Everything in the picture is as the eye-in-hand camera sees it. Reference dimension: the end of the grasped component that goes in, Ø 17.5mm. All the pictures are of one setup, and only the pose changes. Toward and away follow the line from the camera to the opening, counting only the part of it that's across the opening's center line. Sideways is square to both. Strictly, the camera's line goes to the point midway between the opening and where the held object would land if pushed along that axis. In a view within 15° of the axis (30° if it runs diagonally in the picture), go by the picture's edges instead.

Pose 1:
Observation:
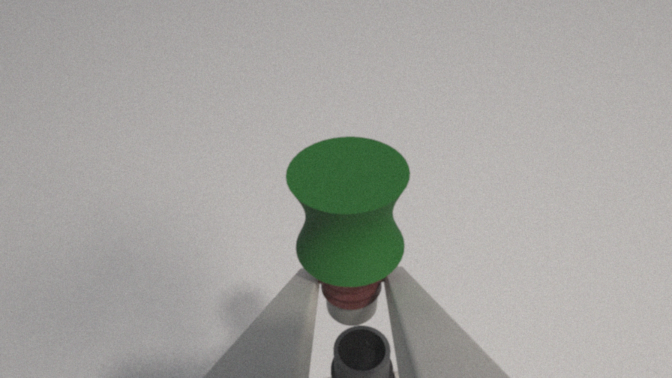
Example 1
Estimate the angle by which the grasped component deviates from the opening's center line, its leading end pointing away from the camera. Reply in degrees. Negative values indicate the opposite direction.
+2.9

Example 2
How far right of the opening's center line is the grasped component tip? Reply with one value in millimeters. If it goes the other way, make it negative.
-3.4
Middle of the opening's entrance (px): (361, 349)

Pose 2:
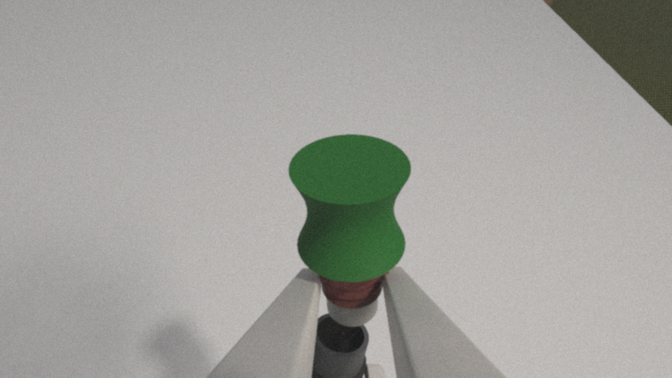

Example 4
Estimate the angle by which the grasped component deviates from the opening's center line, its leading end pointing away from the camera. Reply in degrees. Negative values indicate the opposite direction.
+9.6

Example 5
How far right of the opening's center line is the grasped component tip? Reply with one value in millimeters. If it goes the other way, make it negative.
+1.8
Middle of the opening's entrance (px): (340, 333)

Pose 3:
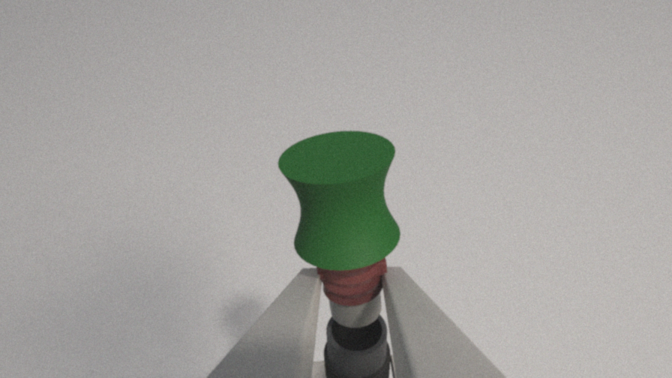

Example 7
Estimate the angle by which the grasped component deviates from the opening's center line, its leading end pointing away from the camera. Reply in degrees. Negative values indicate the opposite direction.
-5.1

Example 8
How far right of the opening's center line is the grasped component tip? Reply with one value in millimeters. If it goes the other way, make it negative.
0.0
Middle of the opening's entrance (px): (356, 329)

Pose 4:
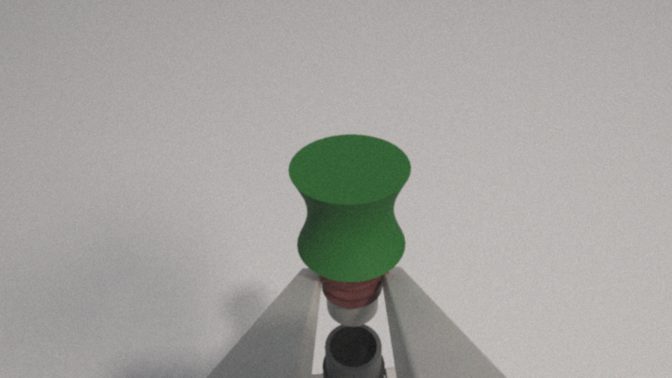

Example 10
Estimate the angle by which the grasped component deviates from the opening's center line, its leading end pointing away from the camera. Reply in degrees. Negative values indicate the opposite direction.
0.0

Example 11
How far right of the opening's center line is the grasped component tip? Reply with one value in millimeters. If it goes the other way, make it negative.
0.0
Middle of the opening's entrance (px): (353, 345)

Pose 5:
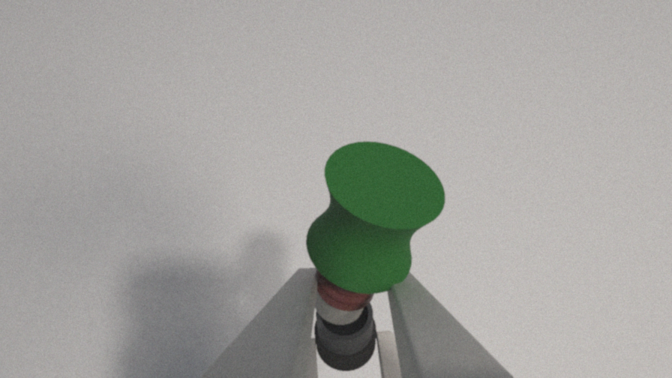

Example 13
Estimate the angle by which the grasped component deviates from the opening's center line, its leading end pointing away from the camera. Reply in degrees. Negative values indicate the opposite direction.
-2.9

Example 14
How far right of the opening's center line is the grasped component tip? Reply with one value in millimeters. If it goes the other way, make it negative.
-2.2
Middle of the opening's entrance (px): (344, 313)

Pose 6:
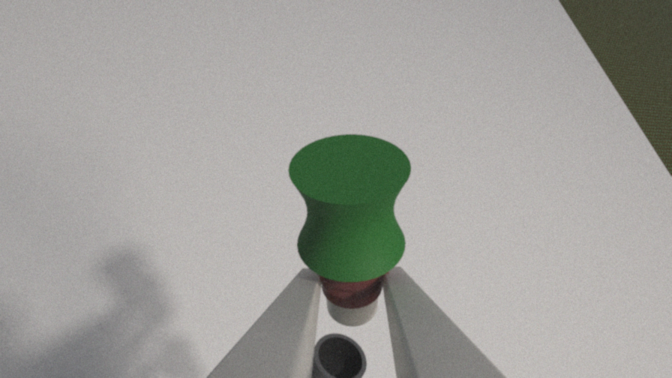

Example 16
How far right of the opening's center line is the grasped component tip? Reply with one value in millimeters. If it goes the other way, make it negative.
-5.3
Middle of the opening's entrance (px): (340, 357)

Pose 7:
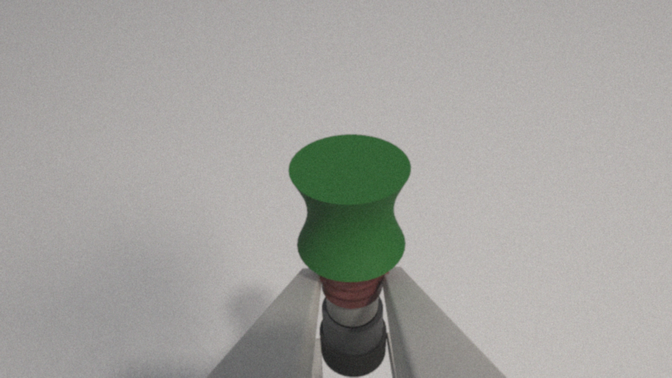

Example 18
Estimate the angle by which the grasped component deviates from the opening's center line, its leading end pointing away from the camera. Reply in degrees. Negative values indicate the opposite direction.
-0.1

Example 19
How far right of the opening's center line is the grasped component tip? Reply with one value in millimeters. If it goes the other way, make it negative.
0.0
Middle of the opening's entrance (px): (352, 306)

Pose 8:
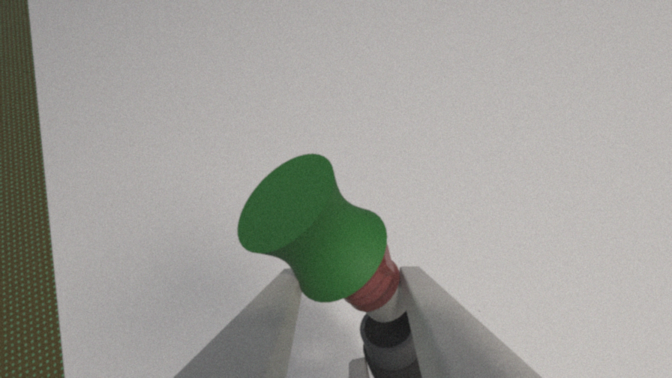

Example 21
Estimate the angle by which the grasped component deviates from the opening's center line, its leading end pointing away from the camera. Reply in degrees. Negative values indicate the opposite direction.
+0.8

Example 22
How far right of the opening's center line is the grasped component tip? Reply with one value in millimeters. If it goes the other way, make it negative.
+3.4
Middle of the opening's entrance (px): (387, 326)
